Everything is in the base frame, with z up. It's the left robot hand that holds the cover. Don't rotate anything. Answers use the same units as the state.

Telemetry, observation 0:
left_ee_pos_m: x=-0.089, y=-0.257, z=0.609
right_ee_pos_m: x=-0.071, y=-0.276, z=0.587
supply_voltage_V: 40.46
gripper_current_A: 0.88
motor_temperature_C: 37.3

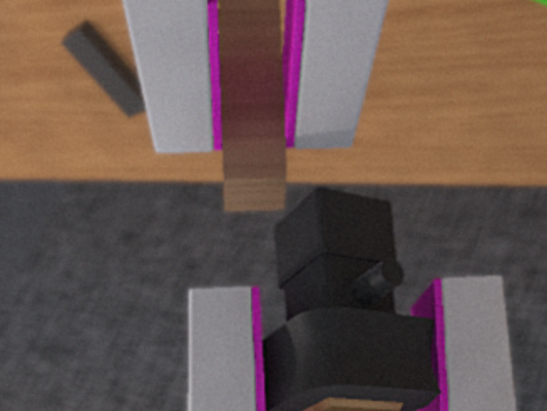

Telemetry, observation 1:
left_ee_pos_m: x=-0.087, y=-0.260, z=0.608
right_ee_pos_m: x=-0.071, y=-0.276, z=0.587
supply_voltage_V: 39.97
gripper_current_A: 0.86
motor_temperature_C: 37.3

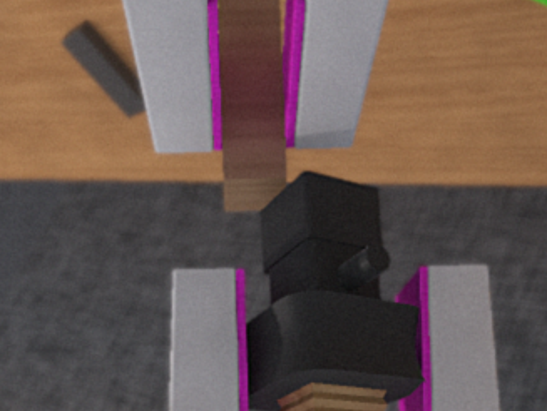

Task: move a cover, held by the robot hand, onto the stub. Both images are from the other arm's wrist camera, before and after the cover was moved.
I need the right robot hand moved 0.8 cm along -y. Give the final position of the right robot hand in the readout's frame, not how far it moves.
x=-0.071, y=-0.284, z=0.587
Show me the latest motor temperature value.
37.3 C
